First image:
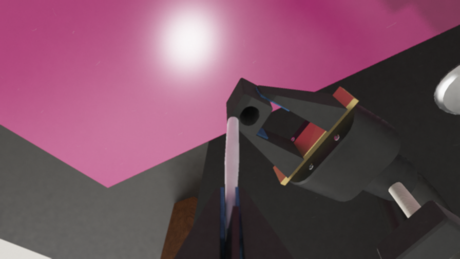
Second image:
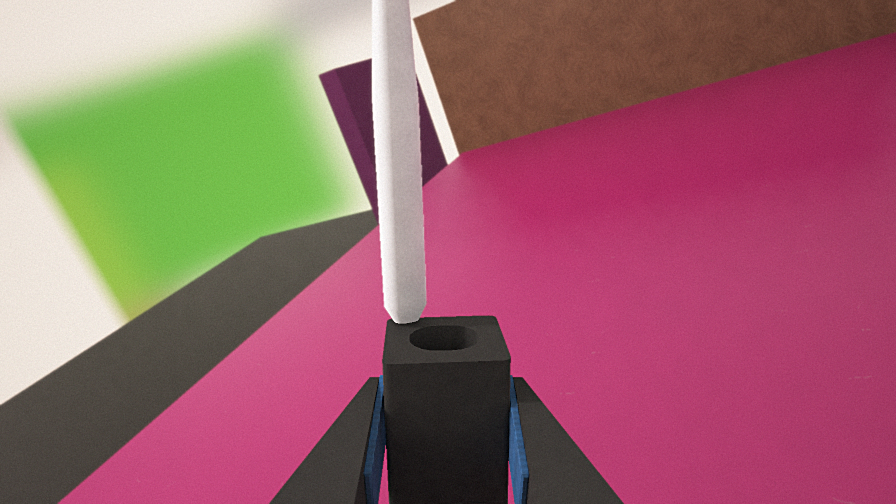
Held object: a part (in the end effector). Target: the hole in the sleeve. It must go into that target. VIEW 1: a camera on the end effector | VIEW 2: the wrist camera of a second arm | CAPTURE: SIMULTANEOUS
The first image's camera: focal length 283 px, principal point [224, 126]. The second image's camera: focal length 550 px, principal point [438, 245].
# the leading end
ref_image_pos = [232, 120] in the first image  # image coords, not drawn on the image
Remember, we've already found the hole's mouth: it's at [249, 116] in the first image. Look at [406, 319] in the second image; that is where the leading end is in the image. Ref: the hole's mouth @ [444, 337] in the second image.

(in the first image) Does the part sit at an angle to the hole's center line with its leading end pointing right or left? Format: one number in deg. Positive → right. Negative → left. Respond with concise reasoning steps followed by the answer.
Leading end at [232, 120]
50 mm back along its center line: [232, 157]
If it were straight, that would be at [235, 157]
The difference has a component of 3.7 px left
At about 1.66 px/mm, that's 3.7 / 1.66 = 2.2 mm
Its rear end leans asin(2.2 / 50) = 3° that way, so its leading end points right
Final answer: 3

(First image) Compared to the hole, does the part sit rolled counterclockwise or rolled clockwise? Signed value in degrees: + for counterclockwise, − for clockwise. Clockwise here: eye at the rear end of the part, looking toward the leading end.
20

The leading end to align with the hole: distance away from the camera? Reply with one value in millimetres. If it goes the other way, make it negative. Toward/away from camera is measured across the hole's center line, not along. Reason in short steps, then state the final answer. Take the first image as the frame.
The first image: leading end at [232, 120], hole at [249, 116]
The second image: leading end at [406, 319], hole at [444, 337]
Let g be the gap along the axis, d the offset away from the first image's camera, and s the offset to the right in the first image
s ≈ -13.0 mm
In the first image it looks 0.9 mm out along the axis: 0.44 g + 0.9 d + 0.06 s = 0.9
In the second image it looks 4.5 mm out along the axis: 0.91 g - 0.27 d - 0.32 s = 4.5
Solving: g = 0.8 mm, d = 1.5 mm
Final answer: -1.5

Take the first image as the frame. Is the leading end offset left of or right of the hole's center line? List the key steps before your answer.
Leading end at [232, 120], hole at [249, 116]
Gap along the axis ≈ 0.8 mm
Pushed straight in, it lands at [232, 120]
Its miss has a component of 17.2 px left
Scale that way ≈ 1.32 px/mm
Offset = 17.2 / 1.32 = 13.0 mm
Final answer: left

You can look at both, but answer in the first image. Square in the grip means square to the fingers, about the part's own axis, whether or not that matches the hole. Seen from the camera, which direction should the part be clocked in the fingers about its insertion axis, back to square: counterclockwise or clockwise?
counterclockwise

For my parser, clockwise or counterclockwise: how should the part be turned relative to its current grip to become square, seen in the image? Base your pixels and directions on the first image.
counterclockwise

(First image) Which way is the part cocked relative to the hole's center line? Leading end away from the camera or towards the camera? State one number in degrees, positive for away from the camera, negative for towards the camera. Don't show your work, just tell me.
1

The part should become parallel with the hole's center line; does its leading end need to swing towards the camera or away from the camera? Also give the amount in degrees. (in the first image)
towards, 1°

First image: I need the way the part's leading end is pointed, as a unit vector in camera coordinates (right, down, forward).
[0.04, -0.46, 0.89]

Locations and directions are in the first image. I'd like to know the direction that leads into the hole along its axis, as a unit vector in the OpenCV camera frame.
[-0.01, -0.46, 0.89]

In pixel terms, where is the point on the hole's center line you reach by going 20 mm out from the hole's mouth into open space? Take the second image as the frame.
[442, 256]

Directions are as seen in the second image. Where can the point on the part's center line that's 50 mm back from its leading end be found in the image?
[396, 117]

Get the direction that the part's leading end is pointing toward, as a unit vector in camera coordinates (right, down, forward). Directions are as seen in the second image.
[0.03, 0.98, 0.22]

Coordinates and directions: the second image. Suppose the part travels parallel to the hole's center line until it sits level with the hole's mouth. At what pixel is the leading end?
[406, 322]

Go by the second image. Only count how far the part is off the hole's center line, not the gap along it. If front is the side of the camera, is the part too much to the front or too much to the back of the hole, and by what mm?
Too much to the back, 9.4 mm.

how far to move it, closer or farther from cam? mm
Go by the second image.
closer, 9.4 mm

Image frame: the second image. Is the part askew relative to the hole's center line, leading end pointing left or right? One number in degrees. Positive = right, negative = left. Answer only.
1
